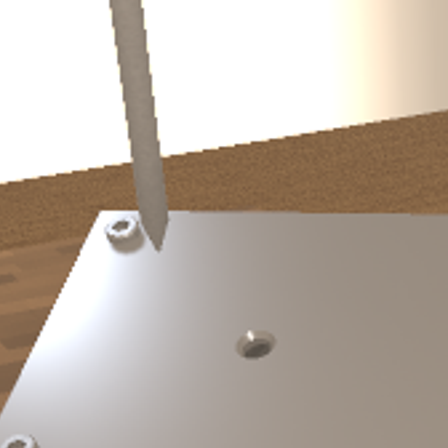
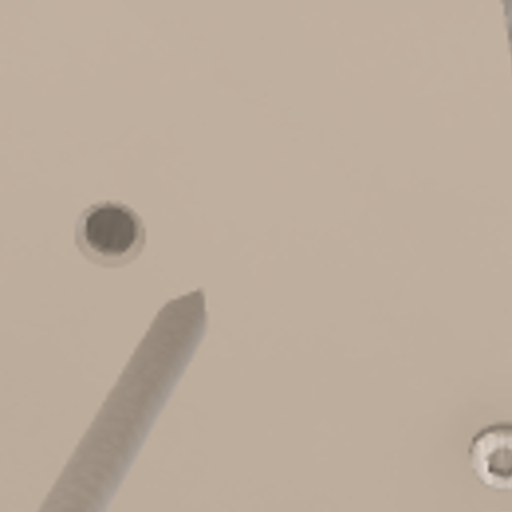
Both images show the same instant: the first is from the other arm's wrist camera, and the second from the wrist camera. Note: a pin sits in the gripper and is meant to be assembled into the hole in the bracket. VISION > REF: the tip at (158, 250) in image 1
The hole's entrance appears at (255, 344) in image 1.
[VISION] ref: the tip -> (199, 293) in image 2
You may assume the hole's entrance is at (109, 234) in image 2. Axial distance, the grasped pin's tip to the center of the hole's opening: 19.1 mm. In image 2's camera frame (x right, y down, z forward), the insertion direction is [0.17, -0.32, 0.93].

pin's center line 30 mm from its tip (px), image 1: (133, 61)
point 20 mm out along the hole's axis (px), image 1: (224, 234)
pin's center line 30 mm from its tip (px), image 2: (88, 484)
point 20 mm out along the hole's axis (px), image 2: (86, 343)
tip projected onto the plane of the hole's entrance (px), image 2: (212, 192)
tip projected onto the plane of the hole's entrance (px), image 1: (192, 354)

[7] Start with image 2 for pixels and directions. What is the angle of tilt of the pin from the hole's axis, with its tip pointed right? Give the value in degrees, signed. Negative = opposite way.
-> +10

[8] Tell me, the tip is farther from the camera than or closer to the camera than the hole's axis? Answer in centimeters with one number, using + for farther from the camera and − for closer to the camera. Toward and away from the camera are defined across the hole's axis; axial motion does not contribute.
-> -0.50

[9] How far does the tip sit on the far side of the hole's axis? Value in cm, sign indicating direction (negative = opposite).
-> -0.50
